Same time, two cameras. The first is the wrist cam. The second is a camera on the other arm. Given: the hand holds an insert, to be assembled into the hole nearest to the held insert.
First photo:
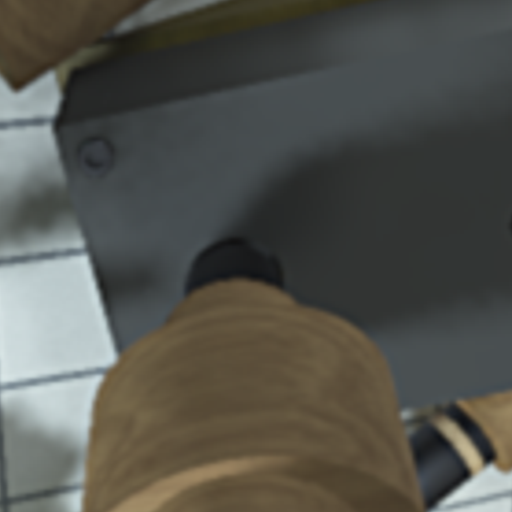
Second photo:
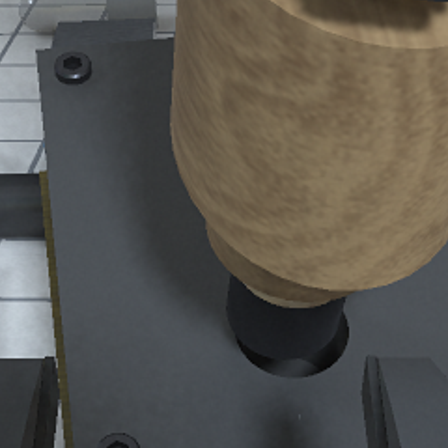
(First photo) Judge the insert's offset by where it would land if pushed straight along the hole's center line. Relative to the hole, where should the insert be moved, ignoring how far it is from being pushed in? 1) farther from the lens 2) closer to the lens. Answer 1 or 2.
1

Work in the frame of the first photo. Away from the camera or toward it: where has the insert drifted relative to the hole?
Toward it

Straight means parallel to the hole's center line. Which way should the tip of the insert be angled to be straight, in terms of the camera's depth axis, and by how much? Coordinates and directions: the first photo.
Away from the camera, 3.3°

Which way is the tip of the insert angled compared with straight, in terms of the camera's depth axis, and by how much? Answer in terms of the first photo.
Toward the camera, 3.3°
